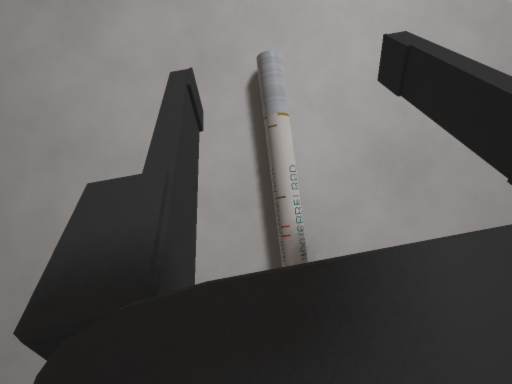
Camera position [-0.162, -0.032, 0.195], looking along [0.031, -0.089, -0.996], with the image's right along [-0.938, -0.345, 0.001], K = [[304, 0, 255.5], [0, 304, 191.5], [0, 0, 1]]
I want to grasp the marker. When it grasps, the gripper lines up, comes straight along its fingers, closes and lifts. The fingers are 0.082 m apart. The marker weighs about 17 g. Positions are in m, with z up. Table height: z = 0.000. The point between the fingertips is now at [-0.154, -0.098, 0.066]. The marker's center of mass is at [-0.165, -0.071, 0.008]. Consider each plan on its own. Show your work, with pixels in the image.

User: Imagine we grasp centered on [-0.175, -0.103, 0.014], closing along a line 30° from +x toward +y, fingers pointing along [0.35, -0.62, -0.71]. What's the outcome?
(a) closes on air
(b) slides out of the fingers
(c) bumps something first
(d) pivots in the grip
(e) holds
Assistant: Open fingertips: [248, 128] and [380, 107]
Their height above the table: 0.014 m
Way in: clear.
The fingers overlap it by 0.012 m from their tips.
Width at the pads: 0.016 m
Once gripped, the pads press on it about 20° from head-on.
Weight: about 17 g
Center of mass: [282, 163]
The pads can hold that.
Answer: e

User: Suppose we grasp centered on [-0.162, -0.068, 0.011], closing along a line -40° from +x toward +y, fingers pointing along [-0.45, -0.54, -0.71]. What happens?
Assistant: Open fingertips: [241, 109] and [309, 223]
Their height above the table: 0.011 m
Way in: a finger hits the marker at [292, 248].
Answer: A finger hits the marker on the way in.

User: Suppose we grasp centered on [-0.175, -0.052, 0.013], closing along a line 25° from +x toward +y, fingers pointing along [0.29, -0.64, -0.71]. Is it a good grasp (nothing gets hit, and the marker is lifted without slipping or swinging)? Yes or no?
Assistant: Open fingertips: [218, 202] and [354, 191]
Their height above the table: 0.013 m
Way in: clear.
The fingers overlap it by 0.014 m from their tips.
Width at the pads: 0.015 m
Once gripped, the pads press on it head-on.
Weight: about 17 g
Center of mass: [282, 163]
The pads can hold that.
Answer: Yes

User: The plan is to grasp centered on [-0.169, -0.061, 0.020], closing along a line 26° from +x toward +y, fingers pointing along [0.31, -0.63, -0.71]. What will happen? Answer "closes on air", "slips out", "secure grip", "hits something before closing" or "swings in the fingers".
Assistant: Open fingertips: [214, 185] and [355, 170]
Their height above the table: 0.020 m
Way in: clear.
The fingers overlap it by 0.004 m from their tips.
They meet a corner or a slope.
That's too steep for friction to hold.
Answer: slips out

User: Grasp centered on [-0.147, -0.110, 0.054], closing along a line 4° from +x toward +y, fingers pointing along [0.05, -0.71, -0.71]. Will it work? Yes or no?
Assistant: Open fingertips: [201, 35] and [364, 79]
Their height above the table: 0.054 m
Way in: clear.
Between the pads: nothing. They close 0.044 m short of it.
Answer: No

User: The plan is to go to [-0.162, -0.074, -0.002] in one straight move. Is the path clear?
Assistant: Path of the gripper's tip: [289, 74] to [277, 160]
Height above the table: 0.066 m to -0.002 m
After 0.063 m, a finger hits the table at [343, 153].
Answer: No.

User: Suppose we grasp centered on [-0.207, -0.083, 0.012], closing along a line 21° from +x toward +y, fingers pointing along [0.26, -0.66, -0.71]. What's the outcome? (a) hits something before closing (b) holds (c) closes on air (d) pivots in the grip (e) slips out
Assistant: Open fingertips: [286, 167] and [421, 165]
Their height above the table: 0.012 m
Way in: a finger hits the marker at [287, 195].
Answer: a

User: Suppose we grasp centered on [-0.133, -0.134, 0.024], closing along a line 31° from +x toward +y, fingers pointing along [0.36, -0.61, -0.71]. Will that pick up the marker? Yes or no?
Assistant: Open fingertips: [200, 53] and [336, 29]
Their height above the table: 0.024 m
Way in: clear.
Between the pads: nothing. They close 0.001 m to the side of it.
Answer: No
